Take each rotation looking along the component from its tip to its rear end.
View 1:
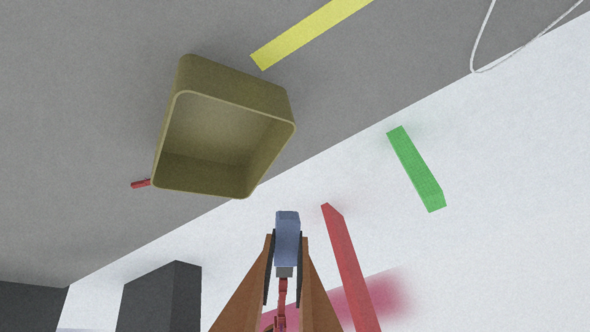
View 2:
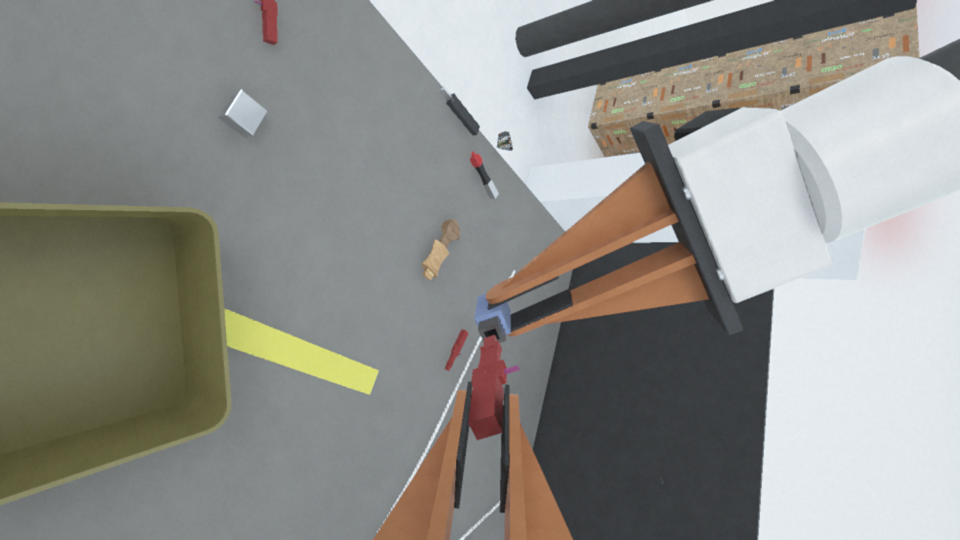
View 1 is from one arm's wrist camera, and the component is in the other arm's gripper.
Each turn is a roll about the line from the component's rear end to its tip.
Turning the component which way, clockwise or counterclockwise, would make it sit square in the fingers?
Counterclockwise
